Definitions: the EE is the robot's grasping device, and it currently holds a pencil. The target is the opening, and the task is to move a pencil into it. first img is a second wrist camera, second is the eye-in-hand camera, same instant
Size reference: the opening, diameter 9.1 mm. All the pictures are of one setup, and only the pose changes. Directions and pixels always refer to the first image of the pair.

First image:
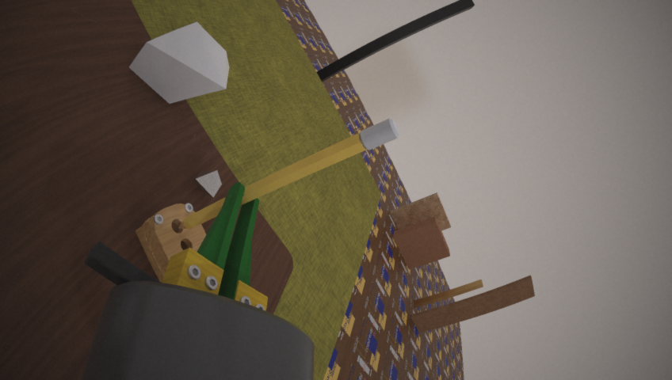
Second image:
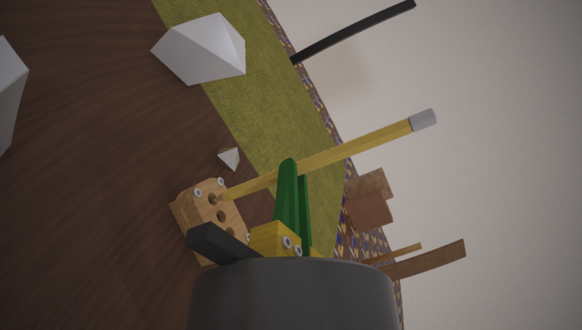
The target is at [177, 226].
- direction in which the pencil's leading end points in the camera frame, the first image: [-0.85, 0.34, 0.41]

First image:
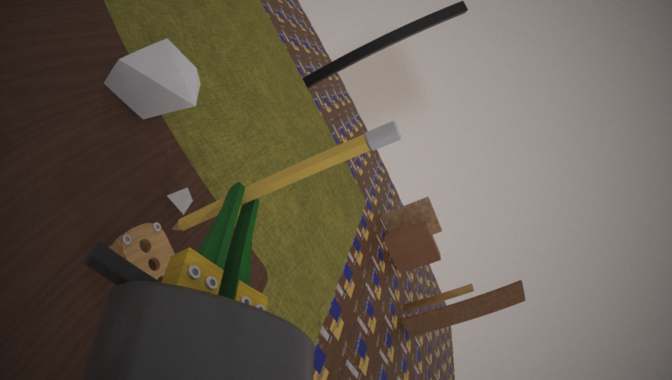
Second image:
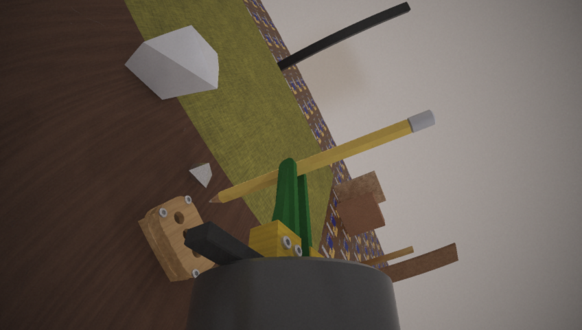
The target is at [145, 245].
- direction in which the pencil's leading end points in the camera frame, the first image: [-0.88, 0.34, 0.33]
